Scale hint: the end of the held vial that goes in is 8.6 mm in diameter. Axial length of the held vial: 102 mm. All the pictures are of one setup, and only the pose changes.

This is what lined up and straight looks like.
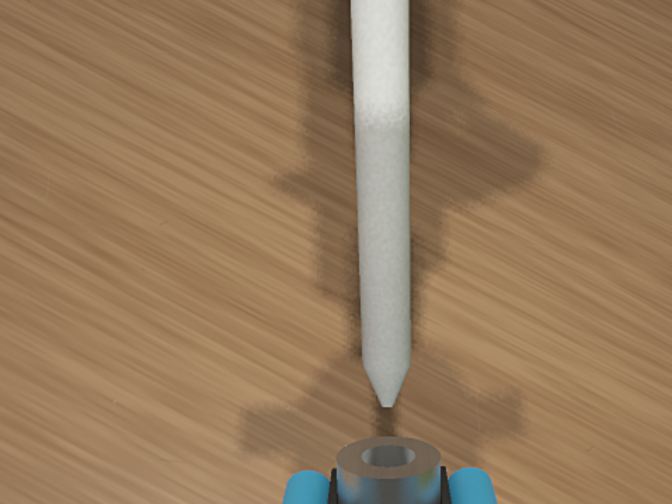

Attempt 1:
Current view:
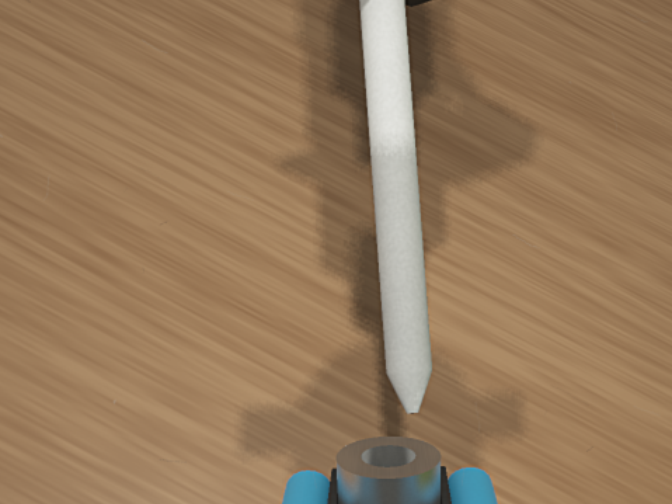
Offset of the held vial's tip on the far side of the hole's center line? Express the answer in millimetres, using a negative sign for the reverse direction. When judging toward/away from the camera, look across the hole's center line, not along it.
2.4
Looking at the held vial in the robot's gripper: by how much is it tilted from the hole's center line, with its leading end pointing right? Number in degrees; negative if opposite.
3.5
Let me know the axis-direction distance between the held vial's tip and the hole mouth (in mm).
7.6 mm

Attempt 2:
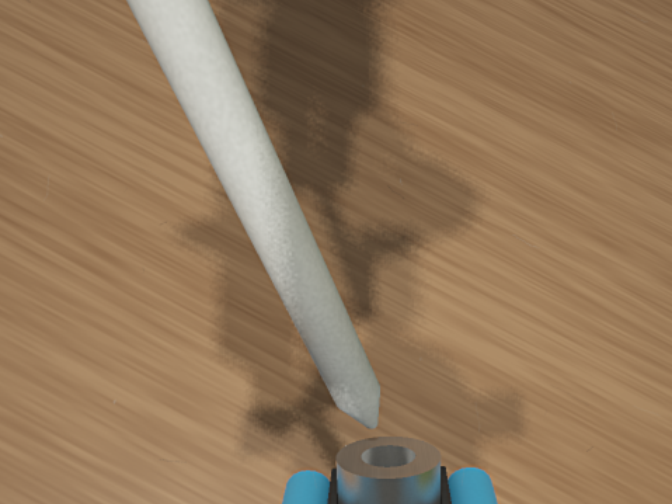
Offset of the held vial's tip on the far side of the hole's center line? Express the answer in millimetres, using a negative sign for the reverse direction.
2.4
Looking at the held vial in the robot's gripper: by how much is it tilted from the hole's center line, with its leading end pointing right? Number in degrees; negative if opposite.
18.4
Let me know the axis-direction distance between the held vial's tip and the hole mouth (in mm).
5.3 mm

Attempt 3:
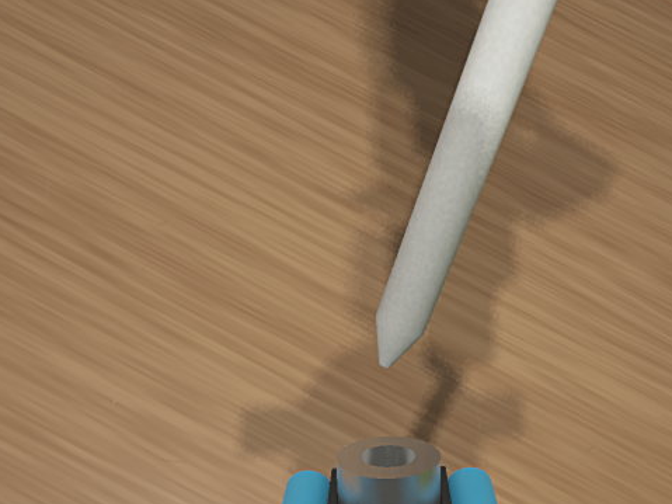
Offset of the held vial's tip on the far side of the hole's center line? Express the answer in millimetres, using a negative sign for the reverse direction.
-3.4
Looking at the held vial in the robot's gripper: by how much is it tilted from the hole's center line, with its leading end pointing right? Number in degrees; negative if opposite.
-20.4
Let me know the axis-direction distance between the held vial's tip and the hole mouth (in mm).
18.5 mm

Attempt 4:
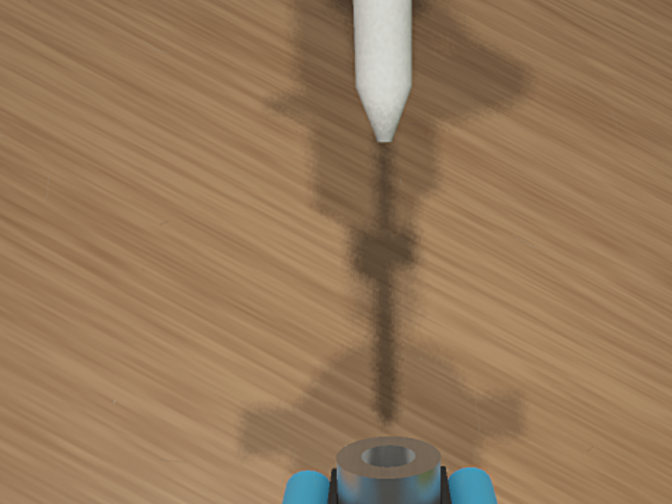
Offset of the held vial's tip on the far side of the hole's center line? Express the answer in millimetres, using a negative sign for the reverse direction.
-0.4
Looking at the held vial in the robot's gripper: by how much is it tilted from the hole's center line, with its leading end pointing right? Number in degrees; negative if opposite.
-0.1
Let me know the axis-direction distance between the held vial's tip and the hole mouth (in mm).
53.9 mm

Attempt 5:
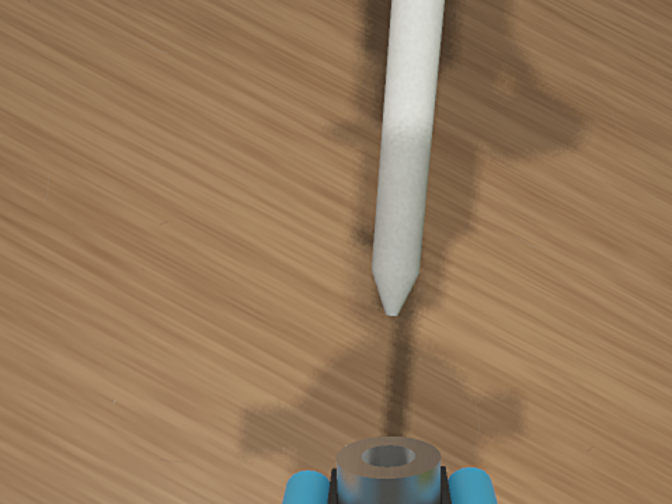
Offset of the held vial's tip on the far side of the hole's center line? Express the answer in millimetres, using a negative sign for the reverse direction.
5.9
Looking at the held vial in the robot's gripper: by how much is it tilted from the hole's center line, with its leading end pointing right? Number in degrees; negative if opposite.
-5.8
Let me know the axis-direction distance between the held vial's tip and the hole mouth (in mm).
25.4 mm

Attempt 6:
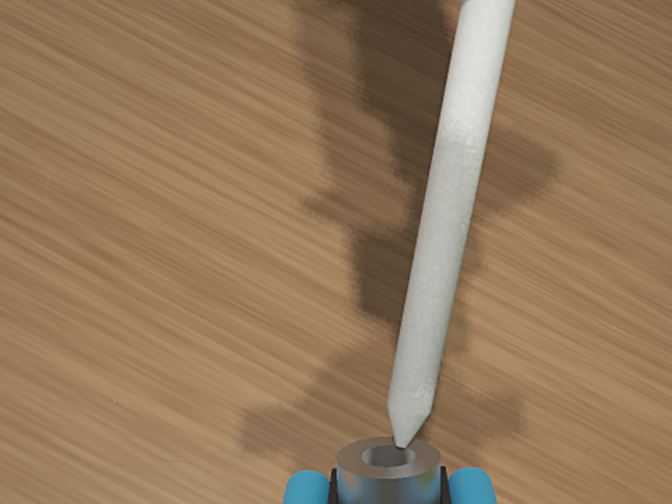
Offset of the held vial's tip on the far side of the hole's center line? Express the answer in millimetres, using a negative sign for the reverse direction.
4.0
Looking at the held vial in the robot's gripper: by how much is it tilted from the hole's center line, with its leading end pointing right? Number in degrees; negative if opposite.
-11.3
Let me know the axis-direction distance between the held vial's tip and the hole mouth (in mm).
0.4 mm

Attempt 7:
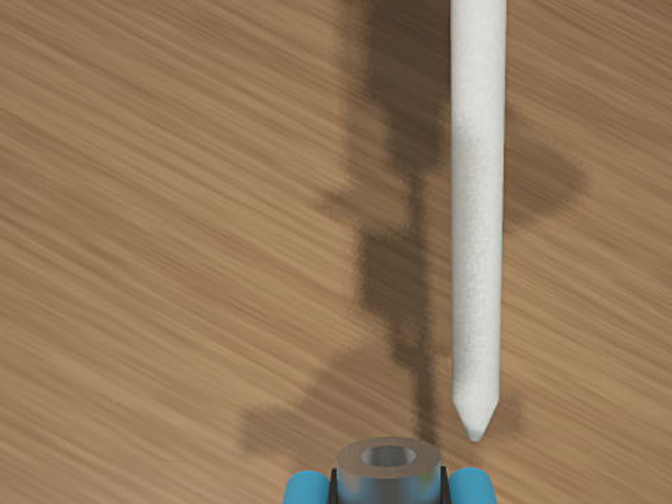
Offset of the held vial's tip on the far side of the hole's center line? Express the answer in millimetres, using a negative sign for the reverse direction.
1.8
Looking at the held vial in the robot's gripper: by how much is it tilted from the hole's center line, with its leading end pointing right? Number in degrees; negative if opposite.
1.0
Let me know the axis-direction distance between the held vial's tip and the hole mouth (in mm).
2.8 mm
